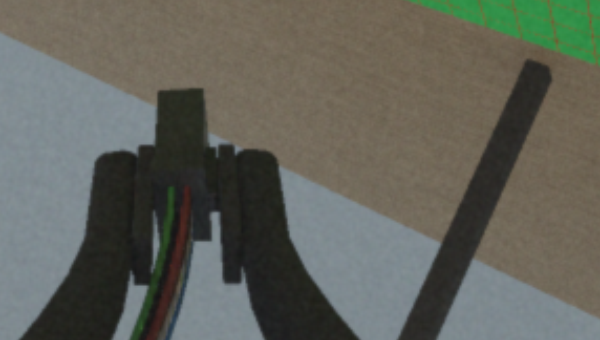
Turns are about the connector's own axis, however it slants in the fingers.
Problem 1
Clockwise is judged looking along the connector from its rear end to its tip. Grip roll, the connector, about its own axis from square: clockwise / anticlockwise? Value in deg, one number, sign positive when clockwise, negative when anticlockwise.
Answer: -4
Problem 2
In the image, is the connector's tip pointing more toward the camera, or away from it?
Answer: Away
